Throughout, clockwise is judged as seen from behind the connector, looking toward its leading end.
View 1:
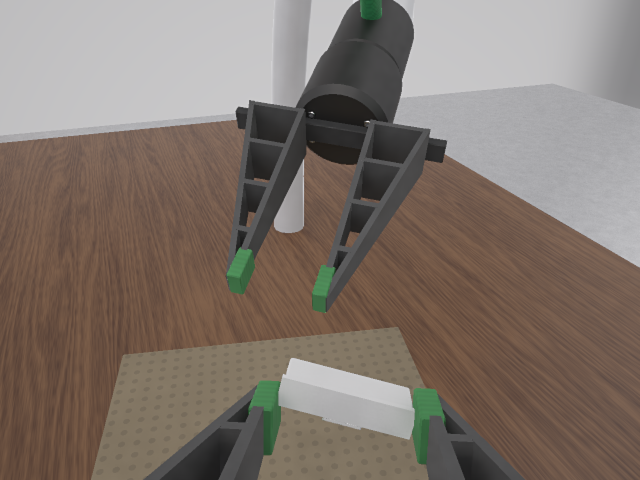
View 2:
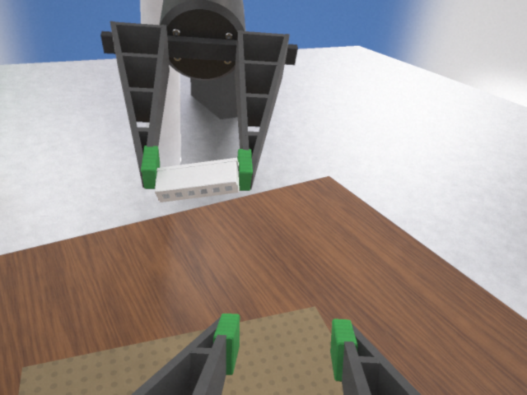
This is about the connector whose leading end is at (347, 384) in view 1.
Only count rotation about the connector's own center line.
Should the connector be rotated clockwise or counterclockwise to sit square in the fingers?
Counterclockwise
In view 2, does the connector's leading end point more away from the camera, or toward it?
Toward
